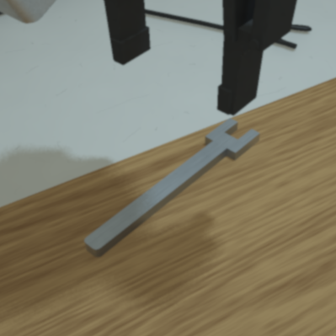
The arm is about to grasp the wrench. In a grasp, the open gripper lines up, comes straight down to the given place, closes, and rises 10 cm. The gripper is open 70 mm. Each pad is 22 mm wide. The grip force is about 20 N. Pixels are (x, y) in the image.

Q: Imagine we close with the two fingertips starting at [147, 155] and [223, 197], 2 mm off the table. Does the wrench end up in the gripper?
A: Yes.
